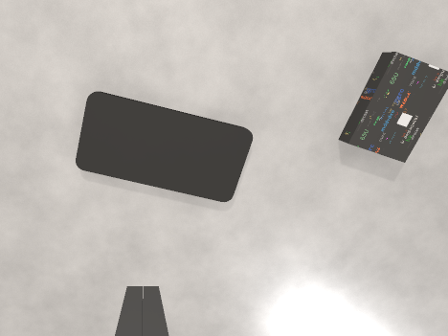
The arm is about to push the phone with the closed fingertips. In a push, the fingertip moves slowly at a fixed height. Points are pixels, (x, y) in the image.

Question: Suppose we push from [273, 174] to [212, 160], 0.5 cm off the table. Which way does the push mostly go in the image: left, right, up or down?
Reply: left

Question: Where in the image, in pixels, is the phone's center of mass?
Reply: [163, 148]

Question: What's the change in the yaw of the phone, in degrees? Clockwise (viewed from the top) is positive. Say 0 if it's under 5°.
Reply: 0
